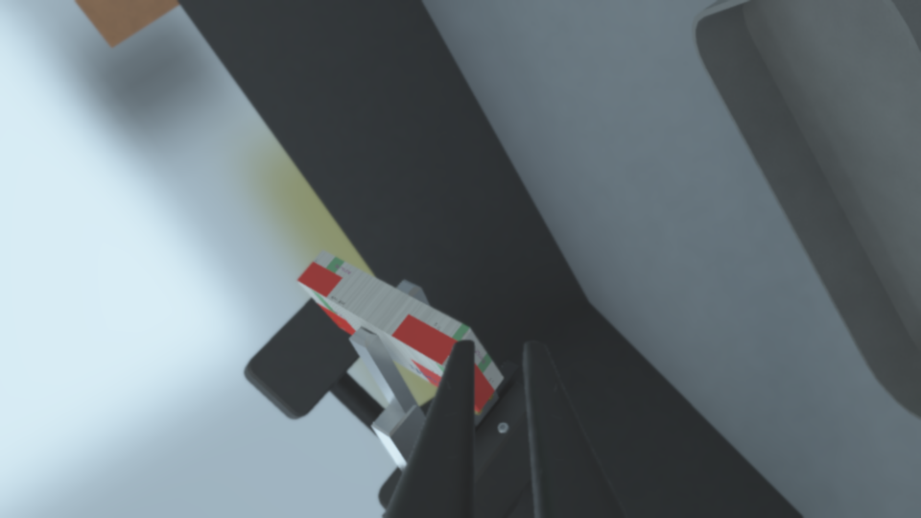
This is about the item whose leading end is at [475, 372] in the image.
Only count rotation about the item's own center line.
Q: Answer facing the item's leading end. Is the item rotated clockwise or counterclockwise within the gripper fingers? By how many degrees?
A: 8° counterclockwise
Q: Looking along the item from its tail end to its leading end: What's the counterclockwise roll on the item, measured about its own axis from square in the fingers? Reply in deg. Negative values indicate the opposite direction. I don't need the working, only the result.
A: -8
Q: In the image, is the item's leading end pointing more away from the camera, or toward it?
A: toward
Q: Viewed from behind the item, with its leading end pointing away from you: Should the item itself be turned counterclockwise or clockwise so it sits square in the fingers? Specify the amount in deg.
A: 8° counterclockwise
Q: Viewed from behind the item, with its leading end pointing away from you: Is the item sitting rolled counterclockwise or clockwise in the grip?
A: clockwise
